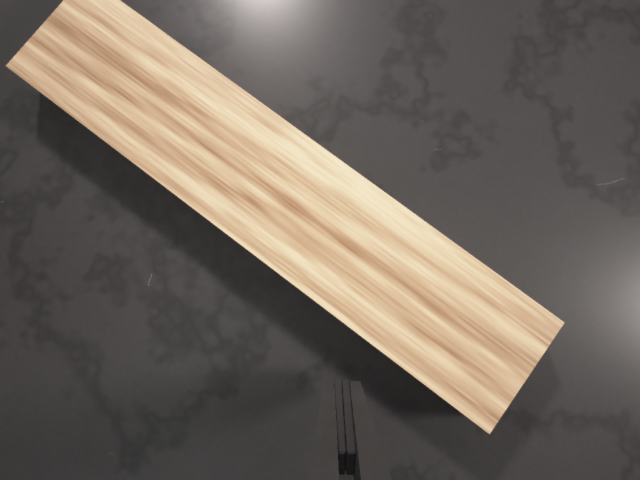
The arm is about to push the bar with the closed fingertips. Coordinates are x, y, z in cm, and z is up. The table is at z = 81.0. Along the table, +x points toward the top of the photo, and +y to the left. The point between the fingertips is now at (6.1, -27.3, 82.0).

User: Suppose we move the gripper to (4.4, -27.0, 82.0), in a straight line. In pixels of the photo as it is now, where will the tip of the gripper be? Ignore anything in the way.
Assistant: (329, 443)

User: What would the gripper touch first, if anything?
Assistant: Nothing

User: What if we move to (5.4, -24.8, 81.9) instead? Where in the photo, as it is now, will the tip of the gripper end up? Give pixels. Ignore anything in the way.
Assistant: (264, 410)
